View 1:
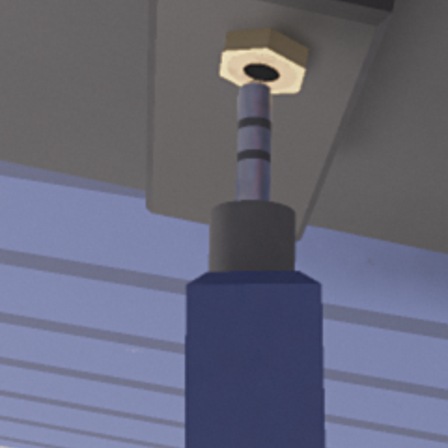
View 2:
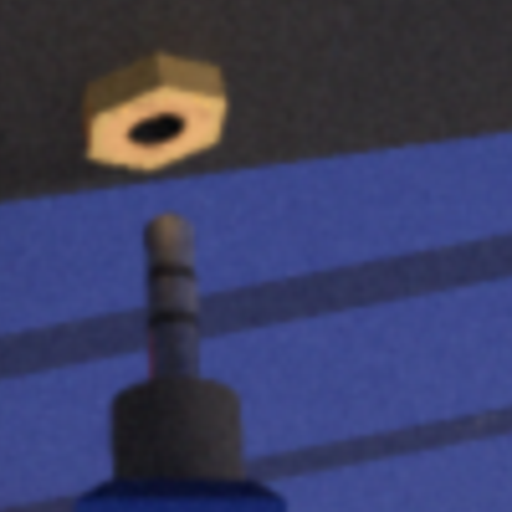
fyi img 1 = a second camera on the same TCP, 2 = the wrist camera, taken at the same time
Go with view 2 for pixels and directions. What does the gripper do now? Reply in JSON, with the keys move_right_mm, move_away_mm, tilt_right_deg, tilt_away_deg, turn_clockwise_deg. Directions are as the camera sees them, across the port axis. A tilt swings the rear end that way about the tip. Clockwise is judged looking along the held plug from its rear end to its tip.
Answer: {"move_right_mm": 0.6, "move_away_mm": -5.1, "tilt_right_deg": 9, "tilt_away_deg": 5, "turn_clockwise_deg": 0}
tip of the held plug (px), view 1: [255, 85]
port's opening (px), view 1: [261, 72]
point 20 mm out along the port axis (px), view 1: [227, 241]
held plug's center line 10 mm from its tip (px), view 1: [253, 176]
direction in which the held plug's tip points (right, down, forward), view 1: [0.02, -0.99, 0.16]
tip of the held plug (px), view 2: [168, 222]
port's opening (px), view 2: [157, 129]
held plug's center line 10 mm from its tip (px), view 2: [173, 351]
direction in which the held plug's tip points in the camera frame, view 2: [-0.03, -0.96, 0.29]
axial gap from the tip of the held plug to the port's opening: 0.0043 m
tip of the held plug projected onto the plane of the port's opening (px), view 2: [156, 167]
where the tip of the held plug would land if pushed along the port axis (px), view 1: [262, 48]
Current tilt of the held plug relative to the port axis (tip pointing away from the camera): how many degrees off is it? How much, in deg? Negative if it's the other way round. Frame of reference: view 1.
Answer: -3.0
